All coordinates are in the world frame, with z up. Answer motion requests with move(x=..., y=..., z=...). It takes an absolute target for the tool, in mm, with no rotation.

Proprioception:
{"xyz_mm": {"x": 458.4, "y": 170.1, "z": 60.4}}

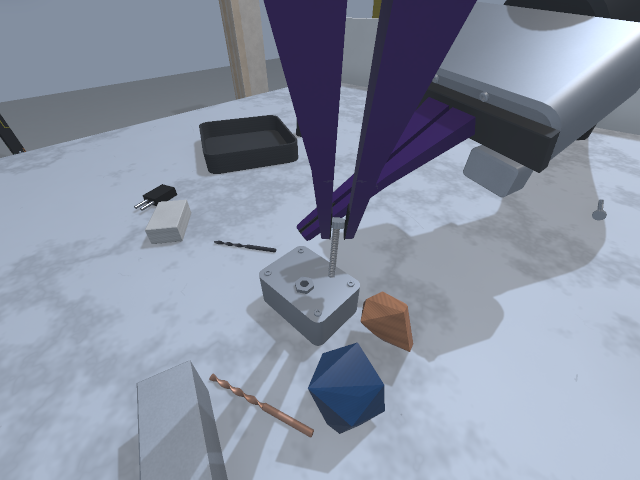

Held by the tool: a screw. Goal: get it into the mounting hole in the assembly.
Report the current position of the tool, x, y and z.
{"x": 458.4, "y": 170.1, "z": 60.4}
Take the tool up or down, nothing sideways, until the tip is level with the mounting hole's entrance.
move(x=458.4, y=170.1, z=49.1)
